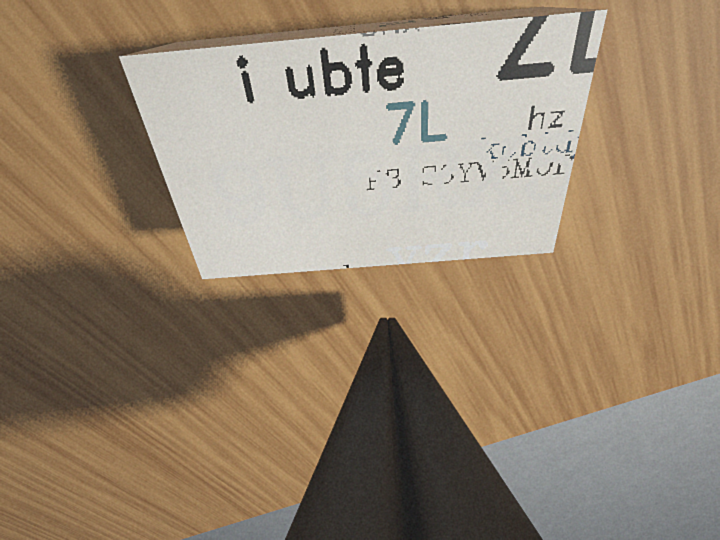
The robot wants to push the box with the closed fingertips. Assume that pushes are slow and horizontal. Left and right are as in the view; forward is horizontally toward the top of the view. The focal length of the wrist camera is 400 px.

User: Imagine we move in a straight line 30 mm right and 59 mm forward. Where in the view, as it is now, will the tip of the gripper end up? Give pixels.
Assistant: [513, 158]

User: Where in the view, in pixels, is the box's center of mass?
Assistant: [366, 147]

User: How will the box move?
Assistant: It slides, and turns counterclockwise by about 30° (seen from above).
